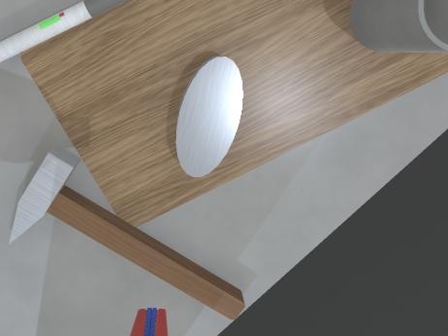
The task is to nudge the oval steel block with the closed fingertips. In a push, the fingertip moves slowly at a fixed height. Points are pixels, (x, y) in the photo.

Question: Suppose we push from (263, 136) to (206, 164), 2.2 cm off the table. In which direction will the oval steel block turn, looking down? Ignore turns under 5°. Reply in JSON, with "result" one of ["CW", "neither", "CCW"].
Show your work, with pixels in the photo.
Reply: In the photo, it goes mostly left.
The center of mass is at (207, 116).
The push's line passes below the center of mass.
Pushing left, below the center of mass, turns it clockwise.
Answer: {"result": "CW"}
